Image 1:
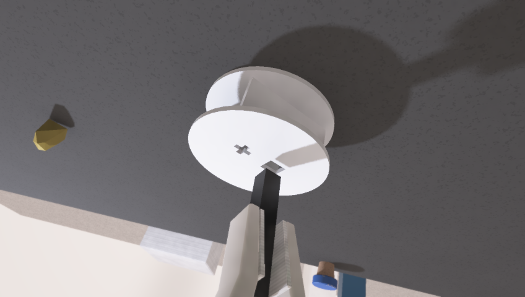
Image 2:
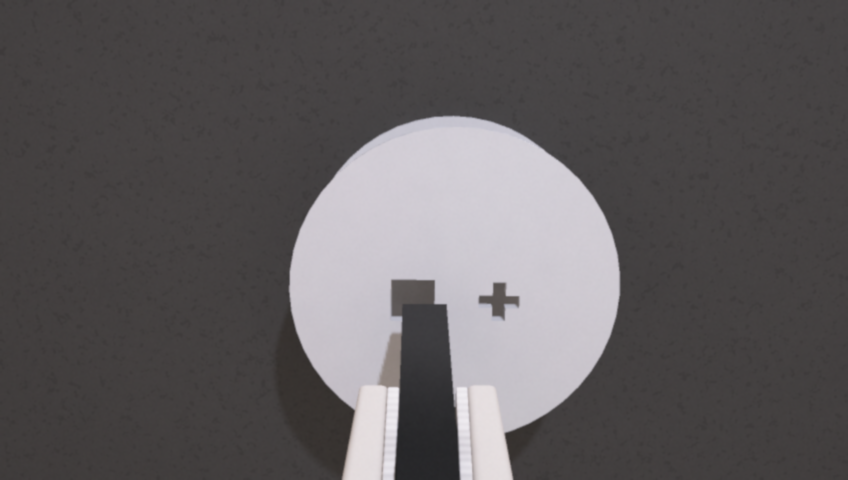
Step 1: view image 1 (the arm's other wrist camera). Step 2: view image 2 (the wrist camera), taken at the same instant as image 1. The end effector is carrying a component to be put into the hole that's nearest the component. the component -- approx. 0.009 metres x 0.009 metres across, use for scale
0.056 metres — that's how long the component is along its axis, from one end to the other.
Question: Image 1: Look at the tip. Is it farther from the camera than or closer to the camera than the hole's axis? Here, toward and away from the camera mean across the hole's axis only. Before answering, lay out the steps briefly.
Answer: Image 1: tip at (268, 176), hole at (272, 167)
Image 2: tip at (424, 322), hole at (412, 300)
Let g be the gap along the axis, d the offset away from image 1's camera, and s the offset to the right in image 1
s ≈ -1.2 mm
In image 1 it looks 4.5 mm out along the axis: 0.86 g + 0.52 d = 4.5
In image 2 it looks 4.2 mm out along the axis: 0.34 g - 0.8 d + 0.5 s = 4.2
Solving: g = 7.0 mm, d = -3.0 mm
So: Closer
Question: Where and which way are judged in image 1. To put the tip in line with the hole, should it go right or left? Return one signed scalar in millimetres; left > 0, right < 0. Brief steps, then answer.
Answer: Tip at (268, 176), hole at (272, 167)
Gap along the axis ≈ 7.1 mm
Pushed straight in, it lands at (271, 164)
Its miss has a component of 2.4 px left
Scale that way ≈ 2.0 px/mm
Offset = 2.4 / 2.0 = 1.2 mm
So: -1.2
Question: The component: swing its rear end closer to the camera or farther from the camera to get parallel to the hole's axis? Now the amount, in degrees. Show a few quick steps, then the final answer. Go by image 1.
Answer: Tip at (268, 176)
10 mm back along its center line: (265, 193)
If it were straight, that would be at (263, 194)
The difference has a component of 1.7 px closer to the camera
At about 0.95 px/mm, that's 1.7 / 0.95 = 1.8 mm
Its rear end leans asin(1.8 / 10) = 10° that way, so its tip points farther from the camera
So: 10° farther
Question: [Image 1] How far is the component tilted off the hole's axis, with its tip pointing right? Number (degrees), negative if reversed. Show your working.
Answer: Tip at (268, 176)
10 mm back along its center line: (265, 193)
If it were straight, that would be at (263, 194)
The difference has a component of 1.8 px right
At about 2.18 px/mm, that's 1.8 / 2.18 = 0.8 mm
Its rear end leans asin(0.8 / 10) = 5° that way, so its tip points left
So: -5
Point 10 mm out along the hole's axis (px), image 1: (268, 185)
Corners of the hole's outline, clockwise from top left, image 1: (260, 166), (270, 160), (285, 169), (274, 174)
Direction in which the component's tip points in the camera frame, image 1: [0.13, -0.70, 0.70]
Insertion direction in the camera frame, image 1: [0.23, -0.79, 0.56]
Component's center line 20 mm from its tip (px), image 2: (425, 382)
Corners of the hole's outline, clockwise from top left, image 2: (390, 279), (435, 280), (434, 321), (390, 321)
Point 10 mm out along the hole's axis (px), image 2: (411, 317)
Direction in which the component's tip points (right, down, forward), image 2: [-0.02, -0.43, 0.90]
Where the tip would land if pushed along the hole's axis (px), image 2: (424, 309)
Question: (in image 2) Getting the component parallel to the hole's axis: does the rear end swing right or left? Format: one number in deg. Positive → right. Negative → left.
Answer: -1
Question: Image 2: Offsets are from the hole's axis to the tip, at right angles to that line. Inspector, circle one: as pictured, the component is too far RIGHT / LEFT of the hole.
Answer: Right
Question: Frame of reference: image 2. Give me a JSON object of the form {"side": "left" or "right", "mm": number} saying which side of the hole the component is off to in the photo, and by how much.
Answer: {"side": "right", "mm": 2.6}
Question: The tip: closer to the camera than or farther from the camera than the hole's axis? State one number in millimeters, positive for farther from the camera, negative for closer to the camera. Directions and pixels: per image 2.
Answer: 2.0
